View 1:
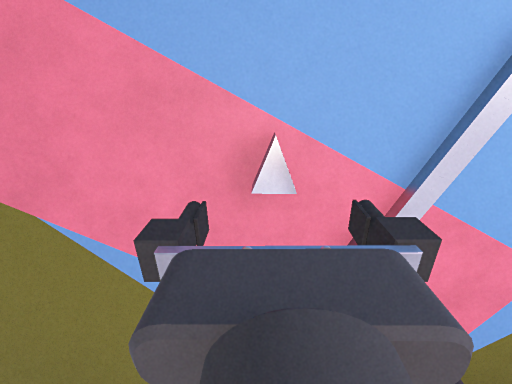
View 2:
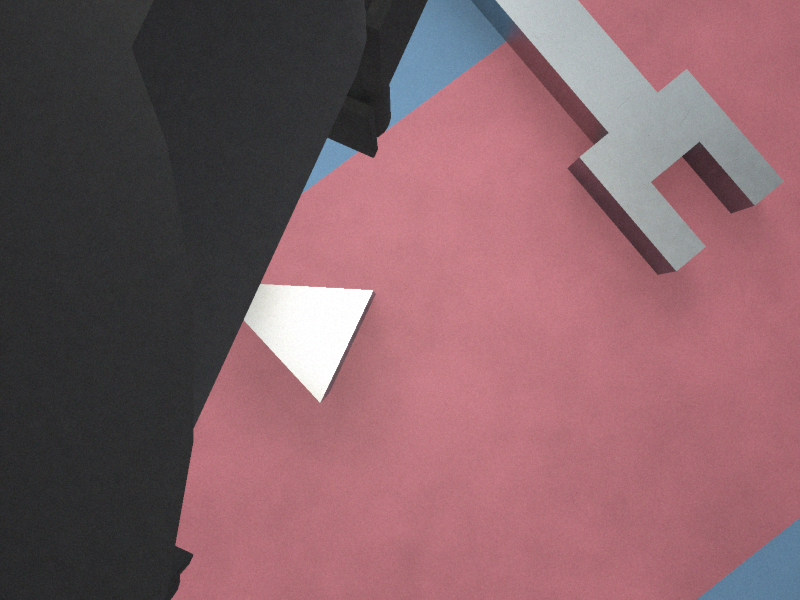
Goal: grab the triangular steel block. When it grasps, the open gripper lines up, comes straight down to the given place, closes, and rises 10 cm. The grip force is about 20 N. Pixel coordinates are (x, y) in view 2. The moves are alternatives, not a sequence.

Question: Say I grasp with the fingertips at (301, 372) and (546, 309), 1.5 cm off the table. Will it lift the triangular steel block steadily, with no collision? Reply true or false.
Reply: false

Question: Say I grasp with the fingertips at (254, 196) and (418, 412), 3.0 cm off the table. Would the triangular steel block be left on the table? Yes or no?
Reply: Yes

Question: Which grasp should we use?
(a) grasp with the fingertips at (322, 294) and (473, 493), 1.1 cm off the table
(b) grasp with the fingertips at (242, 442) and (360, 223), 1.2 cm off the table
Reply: (b)

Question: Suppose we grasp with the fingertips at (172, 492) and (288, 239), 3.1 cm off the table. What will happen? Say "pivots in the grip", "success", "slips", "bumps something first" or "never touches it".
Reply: never touches it
